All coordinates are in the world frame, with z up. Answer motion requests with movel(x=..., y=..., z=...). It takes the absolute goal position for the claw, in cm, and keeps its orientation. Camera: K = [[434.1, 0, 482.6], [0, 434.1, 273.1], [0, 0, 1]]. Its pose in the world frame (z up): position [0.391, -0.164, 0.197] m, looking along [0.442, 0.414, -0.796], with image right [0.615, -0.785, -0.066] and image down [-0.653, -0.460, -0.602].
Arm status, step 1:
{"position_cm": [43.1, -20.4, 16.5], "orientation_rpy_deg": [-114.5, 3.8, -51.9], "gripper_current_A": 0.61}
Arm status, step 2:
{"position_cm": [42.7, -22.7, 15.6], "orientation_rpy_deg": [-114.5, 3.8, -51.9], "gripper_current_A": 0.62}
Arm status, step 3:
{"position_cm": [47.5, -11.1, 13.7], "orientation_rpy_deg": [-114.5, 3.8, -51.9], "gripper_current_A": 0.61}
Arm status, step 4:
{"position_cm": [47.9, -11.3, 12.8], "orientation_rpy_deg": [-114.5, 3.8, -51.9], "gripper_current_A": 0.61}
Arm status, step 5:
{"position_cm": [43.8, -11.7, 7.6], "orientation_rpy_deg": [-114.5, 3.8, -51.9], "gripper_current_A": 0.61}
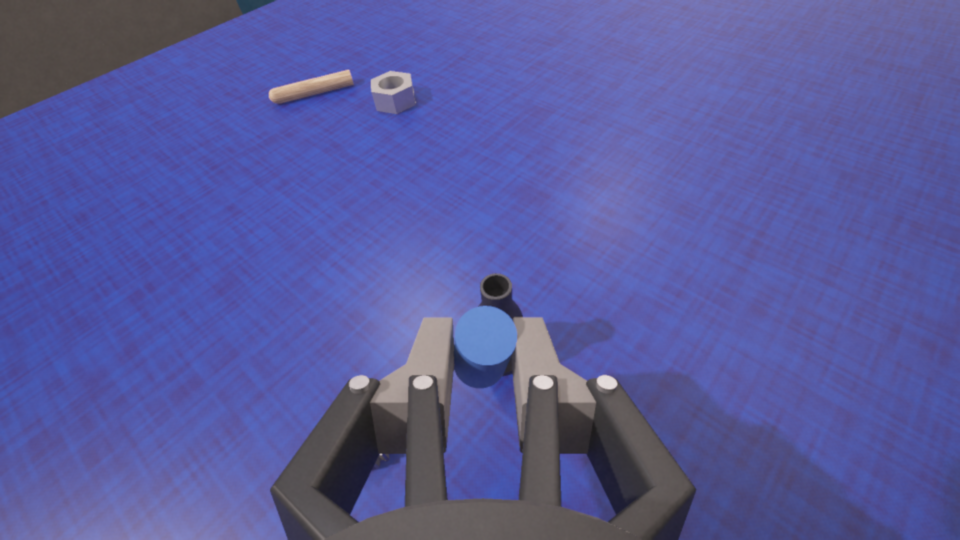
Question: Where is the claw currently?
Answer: [43.8, -11.7, 7.6]

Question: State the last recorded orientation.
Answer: [-114.5, 3.8, -51.9]

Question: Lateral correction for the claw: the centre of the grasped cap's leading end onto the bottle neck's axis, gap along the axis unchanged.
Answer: movel(x=46.9, y=-10.1, z=7.6)

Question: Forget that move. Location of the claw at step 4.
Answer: [47.9, -11.3, 12.8]
